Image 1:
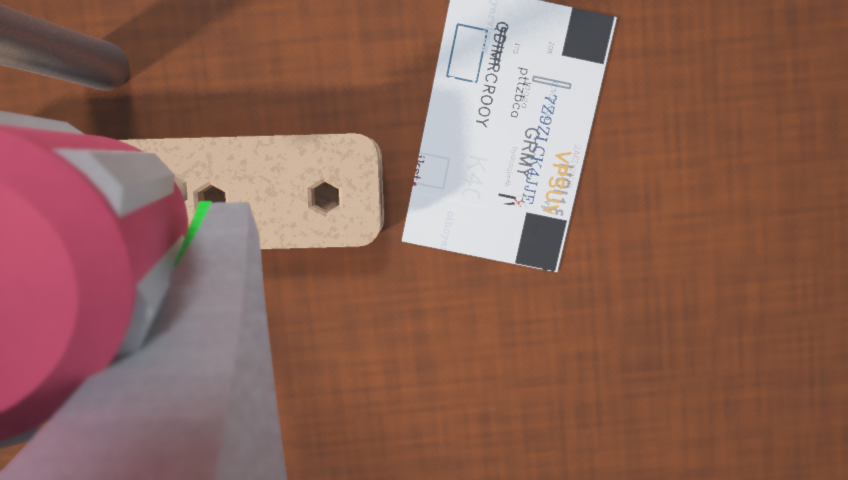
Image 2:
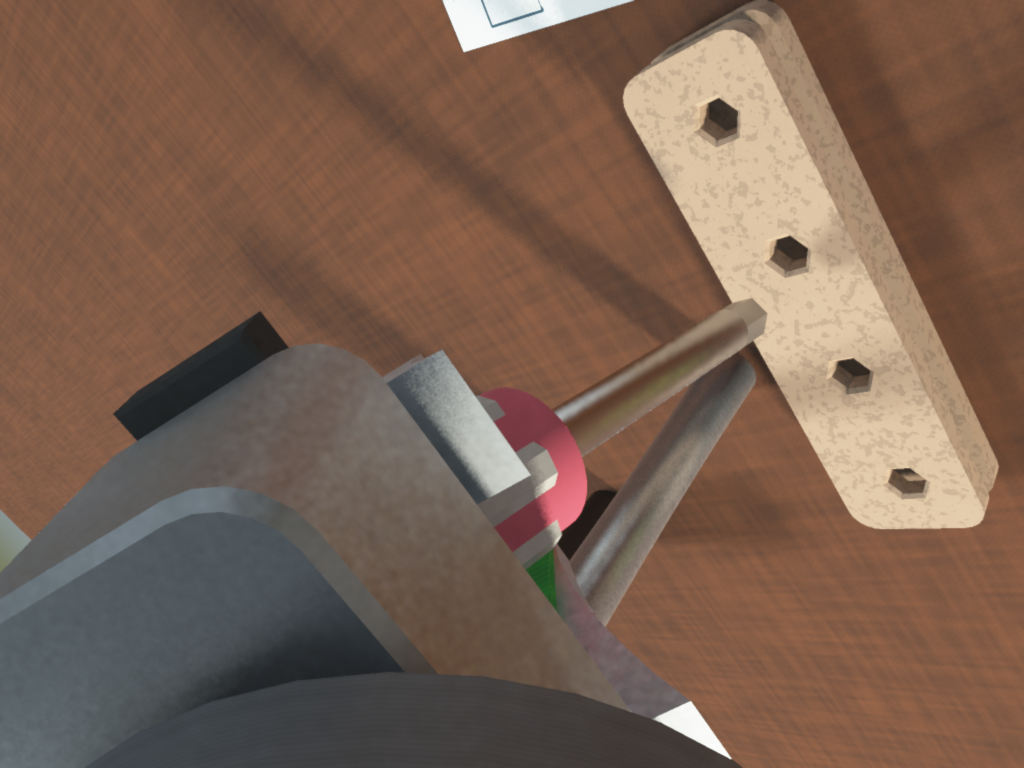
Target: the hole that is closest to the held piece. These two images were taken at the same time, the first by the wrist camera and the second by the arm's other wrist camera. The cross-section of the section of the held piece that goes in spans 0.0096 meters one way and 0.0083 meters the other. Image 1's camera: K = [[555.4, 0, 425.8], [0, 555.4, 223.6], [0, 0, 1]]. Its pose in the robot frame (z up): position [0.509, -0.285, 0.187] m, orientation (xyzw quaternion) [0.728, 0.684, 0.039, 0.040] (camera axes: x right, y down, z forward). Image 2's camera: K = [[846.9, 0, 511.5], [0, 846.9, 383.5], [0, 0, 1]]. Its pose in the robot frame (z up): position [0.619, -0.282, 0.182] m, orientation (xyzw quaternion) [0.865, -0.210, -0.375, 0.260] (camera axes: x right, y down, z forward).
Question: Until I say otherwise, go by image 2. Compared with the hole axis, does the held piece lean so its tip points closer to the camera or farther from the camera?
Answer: farther
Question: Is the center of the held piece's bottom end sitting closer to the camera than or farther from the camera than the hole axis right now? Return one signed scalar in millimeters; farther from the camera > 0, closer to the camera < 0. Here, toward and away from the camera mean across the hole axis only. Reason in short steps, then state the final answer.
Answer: Image 2: tip at (749, 317), hole at (787, 256)
Image 1: tip at (170, 191), hole at (210, 200)
Let g be the gap along the axis, d the offset away from image 2's camera, and s the offset to the right in image 2
s ≈ 0.6 mm
In image 2 it looks 15.1 mm out along the axis: 0.6 g + 0.8 d = 15.1
In image 1 it looks -4.5 mm across the axis (down is positive): -0.89 d + 0.46 s = -4.5
Solving: g = 18.0 mm, d = 5.4 mm
Answer: 5.4
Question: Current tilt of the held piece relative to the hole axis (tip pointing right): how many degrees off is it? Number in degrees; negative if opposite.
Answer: 13
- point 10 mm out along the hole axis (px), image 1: (197, 203)
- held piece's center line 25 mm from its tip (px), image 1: (155, 197)
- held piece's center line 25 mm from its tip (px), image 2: (691, 354)
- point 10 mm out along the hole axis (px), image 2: (771, 279)
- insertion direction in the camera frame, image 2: [0.54, -0.61, 0.58]
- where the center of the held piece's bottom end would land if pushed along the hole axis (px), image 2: (778, 273)
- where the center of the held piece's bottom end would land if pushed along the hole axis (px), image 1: (197, 188)
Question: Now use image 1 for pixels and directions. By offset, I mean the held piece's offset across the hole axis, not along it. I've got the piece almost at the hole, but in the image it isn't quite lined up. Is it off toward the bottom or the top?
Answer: top
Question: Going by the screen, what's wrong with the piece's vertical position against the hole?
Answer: It's high
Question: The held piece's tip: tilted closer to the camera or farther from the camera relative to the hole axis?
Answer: farther
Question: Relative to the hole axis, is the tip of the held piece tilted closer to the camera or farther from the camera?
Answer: farther
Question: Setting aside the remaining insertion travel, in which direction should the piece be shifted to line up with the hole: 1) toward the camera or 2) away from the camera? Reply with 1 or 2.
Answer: 1
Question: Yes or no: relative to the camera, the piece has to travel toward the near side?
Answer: Yes
